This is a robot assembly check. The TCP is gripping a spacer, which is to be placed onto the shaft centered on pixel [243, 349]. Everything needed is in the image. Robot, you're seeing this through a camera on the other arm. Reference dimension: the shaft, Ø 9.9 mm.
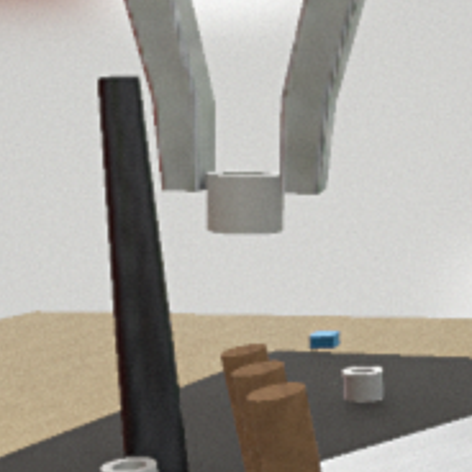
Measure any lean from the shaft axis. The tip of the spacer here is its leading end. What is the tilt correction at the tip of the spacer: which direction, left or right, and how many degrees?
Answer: Right, 11°
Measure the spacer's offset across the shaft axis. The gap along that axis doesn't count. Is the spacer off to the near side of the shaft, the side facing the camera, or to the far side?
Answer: far
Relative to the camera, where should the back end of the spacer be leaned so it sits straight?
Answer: Away from the camera
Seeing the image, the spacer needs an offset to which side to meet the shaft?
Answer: The left
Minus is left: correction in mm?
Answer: -5.8 mm
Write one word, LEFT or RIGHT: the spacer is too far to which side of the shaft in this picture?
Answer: RIGHT
